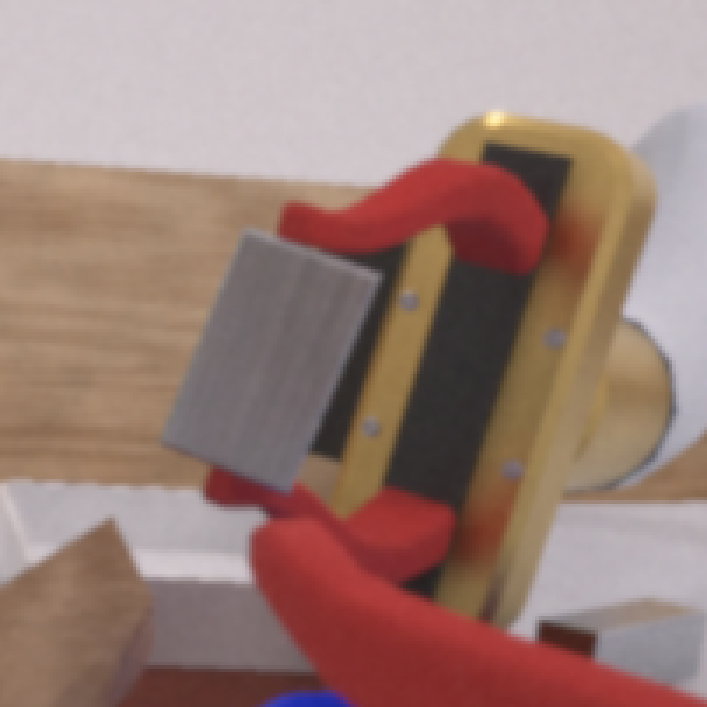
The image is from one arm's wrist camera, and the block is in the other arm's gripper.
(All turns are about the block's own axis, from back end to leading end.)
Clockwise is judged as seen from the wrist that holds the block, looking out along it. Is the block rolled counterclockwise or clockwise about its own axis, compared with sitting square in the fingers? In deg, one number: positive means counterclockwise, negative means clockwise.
6.4
